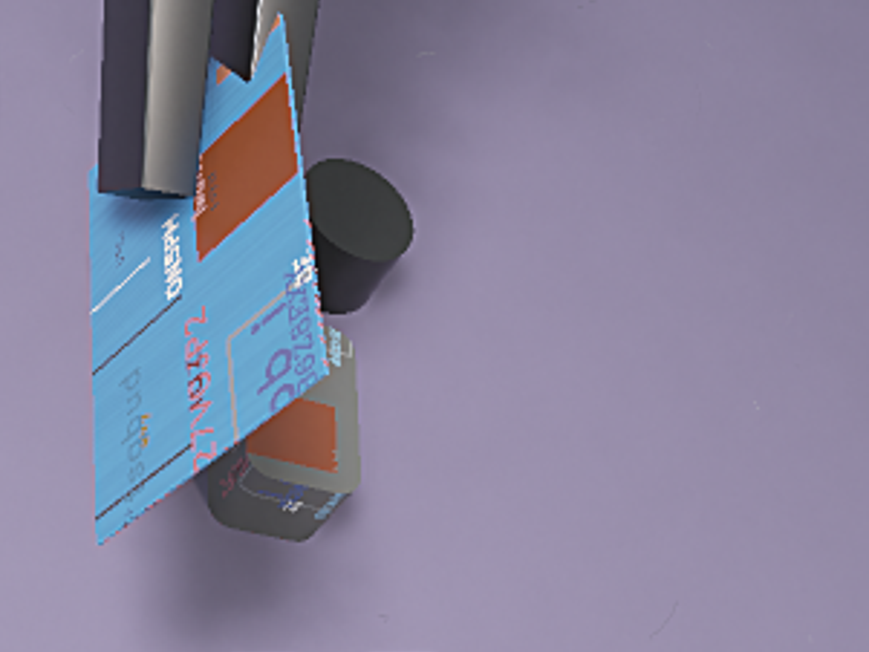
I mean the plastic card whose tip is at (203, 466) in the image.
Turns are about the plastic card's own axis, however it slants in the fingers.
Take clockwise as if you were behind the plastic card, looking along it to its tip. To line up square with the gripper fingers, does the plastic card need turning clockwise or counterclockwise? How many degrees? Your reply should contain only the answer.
17 deg clockwise

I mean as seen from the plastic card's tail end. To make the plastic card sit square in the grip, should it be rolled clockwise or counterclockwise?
clockwise

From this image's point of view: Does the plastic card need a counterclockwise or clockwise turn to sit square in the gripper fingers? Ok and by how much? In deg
17 deg counterclockwise

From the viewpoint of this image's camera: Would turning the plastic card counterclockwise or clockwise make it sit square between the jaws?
counterclockwise
